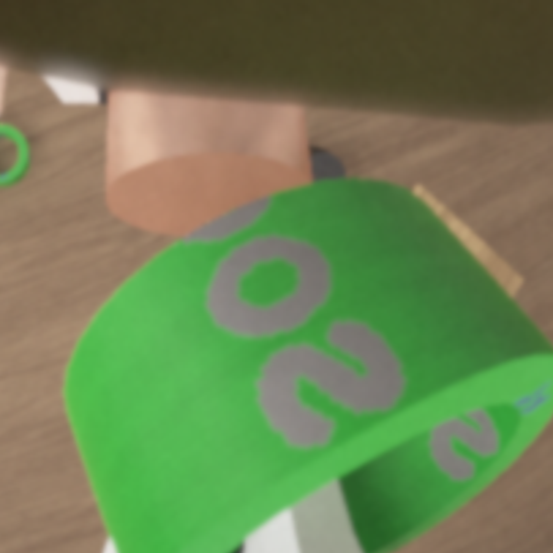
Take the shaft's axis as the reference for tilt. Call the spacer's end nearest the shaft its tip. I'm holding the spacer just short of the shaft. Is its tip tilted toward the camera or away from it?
Away from the camera.

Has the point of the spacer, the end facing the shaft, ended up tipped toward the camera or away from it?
Away from it

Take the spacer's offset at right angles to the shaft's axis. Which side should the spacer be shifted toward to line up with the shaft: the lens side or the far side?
the far side

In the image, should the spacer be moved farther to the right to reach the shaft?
No

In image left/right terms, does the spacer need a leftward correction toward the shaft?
Yes

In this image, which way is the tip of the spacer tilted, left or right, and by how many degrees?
Left, 22.3 degrees

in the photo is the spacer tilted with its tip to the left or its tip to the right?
left

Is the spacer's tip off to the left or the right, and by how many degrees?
The left, 22.3°
